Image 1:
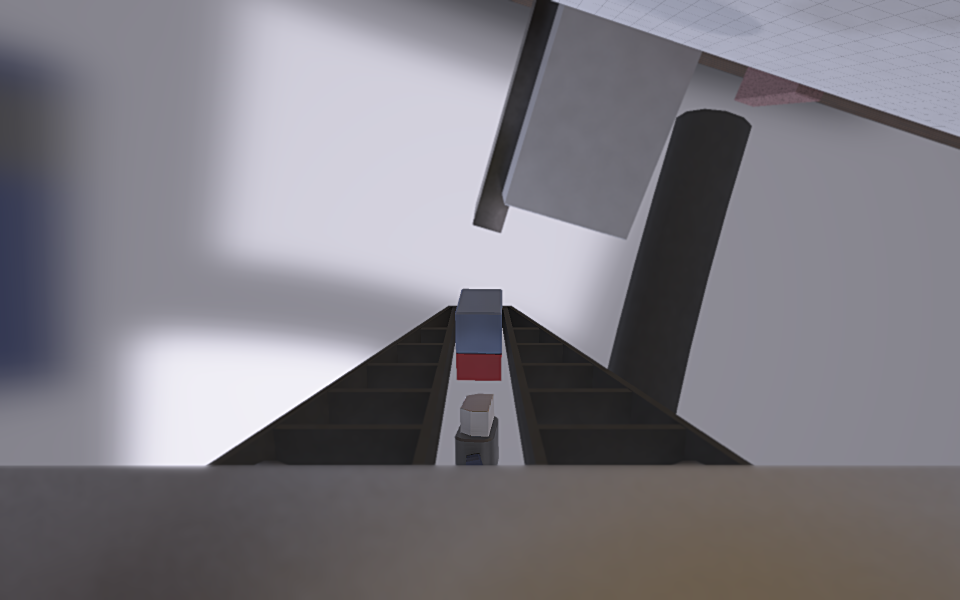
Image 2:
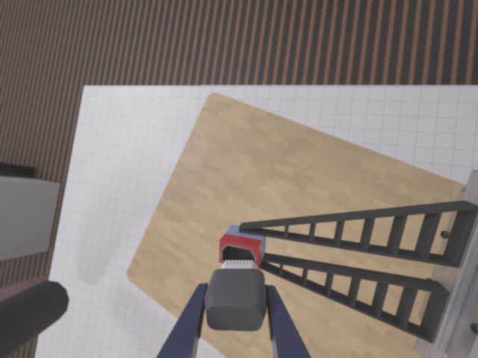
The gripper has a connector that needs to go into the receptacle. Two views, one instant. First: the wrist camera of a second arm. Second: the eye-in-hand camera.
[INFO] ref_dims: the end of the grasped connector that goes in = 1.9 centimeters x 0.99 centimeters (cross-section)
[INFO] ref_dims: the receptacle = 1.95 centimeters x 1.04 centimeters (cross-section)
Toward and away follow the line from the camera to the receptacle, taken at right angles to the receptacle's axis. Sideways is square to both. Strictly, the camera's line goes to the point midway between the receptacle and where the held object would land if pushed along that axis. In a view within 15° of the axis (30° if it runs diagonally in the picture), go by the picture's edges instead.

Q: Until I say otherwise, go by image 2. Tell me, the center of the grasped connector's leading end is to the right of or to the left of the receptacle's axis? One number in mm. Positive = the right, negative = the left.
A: 4

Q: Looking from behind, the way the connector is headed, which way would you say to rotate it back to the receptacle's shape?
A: Clockwise.

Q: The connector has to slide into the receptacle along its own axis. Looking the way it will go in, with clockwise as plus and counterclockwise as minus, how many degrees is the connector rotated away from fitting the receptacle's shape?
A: -4°

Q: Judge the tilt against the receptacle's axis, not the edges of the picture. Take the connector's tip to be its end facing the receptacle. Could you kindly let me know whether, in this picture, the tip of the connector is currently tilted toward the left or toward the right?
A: The tip is tilted toward the left.

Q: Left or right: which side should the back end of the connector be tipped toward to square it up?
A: Left

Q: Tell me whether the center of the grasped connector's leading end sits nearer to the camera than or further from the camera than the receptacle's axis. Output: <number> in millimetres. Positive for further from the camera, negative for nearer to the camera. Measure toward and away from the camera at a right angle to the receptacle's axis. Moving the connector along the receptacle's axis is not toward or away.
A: -3

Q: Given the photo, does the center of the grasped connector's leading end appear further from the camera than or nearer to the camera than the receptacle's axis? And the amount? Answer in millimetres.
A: nearer, 3 mm

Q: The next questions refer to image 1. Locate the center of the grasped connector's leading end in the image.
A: (477, 401)

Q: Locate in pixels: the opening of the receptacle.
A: (480, 364)

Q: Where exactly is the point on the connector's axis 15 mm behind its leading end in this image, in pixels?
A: (477, 443)

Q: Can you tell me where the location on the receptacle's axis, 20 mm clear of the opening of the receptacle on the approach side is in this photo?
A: (481, 413)

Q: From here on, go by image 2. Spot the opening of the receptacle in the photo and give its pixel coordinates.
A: (237, 255)

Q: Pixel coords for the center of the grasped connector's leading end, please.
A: (239, 268)

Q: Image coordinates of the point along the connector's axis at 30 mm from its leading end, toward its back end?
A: (233, 318)

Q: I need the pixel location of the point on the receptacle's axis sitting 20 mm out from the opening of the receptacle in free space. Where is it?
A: (224, 277)

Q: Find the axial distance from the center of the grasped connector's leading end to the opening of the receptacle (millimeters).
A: 12 mm

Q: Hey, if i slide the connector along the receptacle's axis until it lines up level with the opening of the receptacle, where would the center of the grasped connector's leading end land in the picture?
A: (246, 255)

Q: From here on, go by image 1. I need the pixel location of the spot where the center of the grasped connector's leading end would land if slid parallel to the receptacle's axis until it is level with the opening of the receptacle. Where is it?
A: (476, 371)
